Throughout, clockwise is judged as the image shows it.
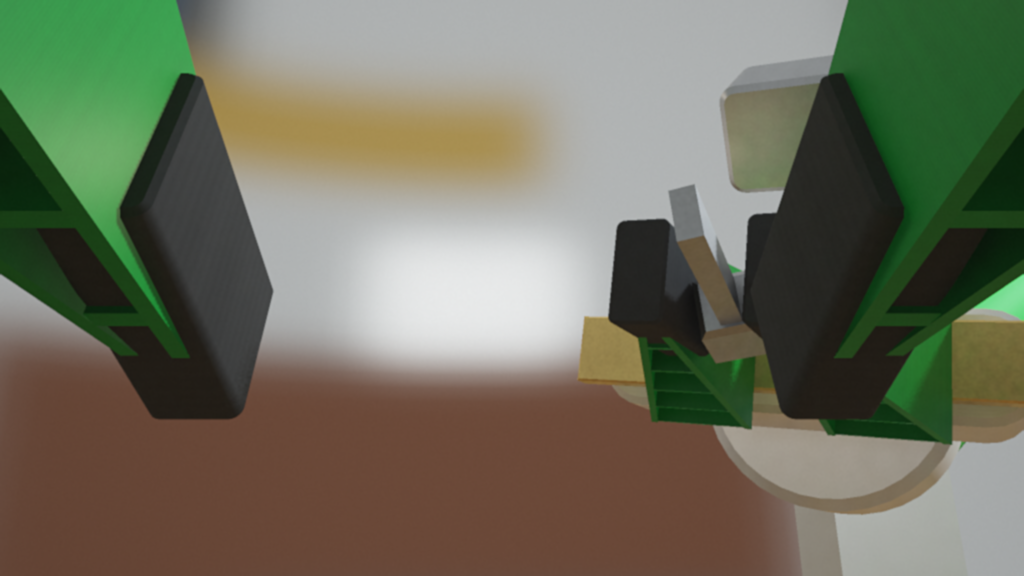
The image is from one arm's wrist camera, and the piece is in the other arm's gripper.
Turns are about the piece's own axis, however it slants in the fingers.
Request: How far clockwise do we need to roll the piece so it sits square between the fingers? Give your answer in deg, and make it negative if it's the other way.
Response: 15
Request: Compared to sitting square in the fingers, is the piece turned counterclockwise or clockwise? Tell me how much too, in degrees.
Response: Counterclockwise, 15°
